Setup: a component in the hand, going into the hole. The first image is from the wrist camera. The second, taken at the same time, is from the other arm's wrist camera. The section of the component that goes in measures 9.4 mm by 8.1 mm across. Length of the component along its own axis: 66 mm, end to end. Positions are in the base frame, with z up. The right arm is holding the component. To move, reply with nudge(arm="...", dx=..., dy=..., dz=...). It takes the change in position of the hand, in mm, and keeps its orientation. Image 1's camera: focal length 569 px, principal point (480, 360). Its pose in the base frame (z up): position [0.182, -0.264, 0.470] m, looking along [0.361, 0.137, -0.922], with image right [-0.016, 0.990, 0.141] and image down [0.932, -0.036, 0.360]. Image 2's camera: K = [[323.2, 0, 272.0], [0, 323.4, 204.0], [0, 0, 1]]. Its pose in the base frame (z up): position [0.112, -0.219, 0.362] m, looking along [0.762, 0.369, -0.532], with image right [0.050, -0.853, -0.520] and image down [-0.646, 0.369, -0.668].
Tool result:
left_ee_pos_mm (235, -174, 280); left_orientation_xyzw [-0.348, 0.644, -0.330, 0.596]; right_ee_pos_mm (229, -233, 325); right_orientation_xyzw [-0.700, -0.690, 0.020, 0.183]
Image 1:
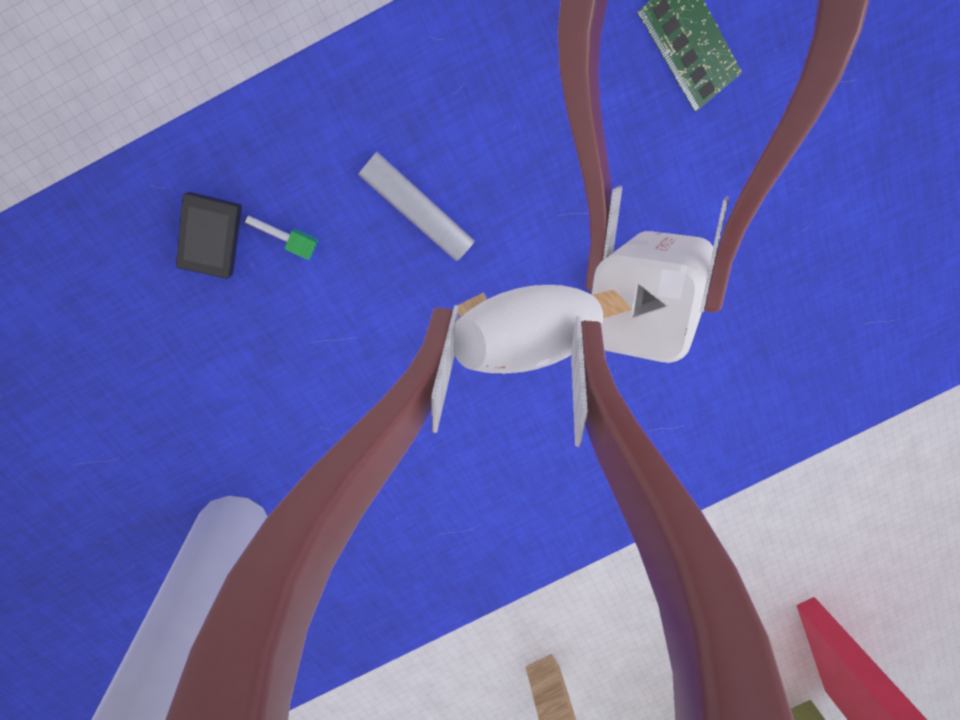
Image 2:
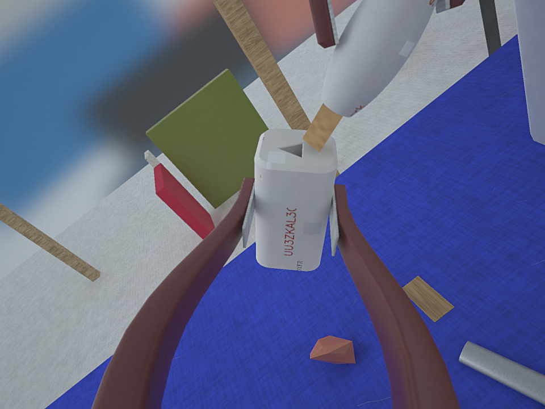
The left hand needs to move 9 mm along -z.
nudge(arm="left", dx=0, dy=0, dz=-9)

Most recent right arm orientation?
[-0.700, -0.690, 0.020, 0.183]
